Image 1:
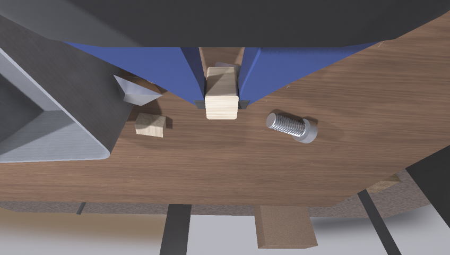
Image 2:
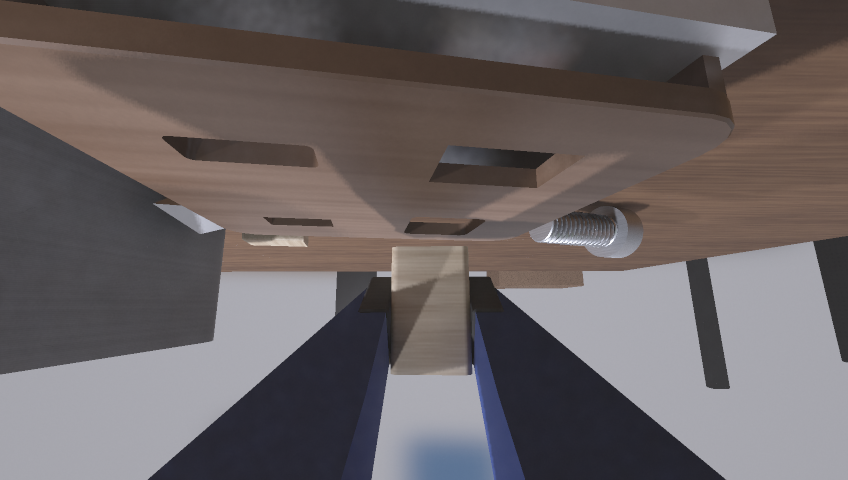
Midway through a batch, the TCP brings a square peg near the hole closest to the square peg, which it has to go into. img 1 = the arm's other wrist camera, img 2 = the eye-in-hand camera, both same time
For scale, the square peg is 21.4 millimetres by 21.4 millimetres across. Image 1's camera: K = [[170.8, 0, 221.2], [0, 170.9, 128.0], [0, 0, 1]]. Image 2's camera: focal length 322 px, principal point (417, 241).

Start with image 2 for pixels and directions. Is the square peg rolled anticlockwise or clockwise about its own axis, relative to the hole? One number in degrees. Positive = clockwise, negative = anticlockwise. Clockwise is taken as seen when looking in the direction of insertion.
-12
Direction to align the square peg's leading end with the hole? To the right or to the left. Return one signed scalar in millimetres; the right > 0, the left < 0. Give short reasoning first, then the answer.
Tip at (429, 252), hole at (441, 227)
Gap along the axis ≈ 8.6 mm
Pushed straight in, it lands at (429, 225)
Its miss has a component of 12.3 px to the left
Scale that way ≈ 3.17 px/mm
Offset = 12.3 / 3.17 = 3.9 mm
Answer: 3.9
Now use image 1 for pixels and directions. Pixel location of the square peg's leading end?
(221, 79)
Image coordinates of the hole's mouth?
(226, 76)
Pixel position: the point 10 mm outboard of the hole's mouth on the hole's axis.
(226, 83)
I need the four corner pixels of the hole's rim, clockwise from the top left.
(215, 61), (243, 66), (235, 89), (211, 84)
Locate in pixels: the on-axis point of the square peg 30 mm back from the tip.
(221, 104)
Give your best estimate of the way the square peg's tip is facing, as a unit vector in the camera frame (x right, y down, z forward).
[0.00, -0.77, 0.64]
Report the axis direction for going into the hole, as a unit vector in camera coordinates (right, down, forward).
[0.00, -0.77, 0.64]
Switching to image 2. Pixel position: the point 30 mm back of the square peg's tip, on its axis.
(431, 354)
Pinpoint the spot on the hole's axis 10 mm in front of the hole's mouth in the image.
(442, 258)
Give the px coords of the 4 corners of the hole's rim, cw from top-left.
(412, 216), (488, 219), (464, 235), (403, 233)
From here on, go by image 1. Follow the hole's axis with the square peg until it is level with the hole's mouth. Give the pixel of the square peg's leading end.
(221, 73)
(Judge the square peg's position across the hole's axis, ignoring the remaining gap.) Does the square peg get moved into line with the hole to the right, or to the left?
right
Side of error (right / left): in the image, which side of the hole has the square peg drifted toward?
Left
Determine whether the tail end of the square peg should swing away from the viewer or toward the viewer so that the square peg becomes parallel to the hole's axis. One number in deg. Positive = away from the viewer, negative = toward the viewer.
0
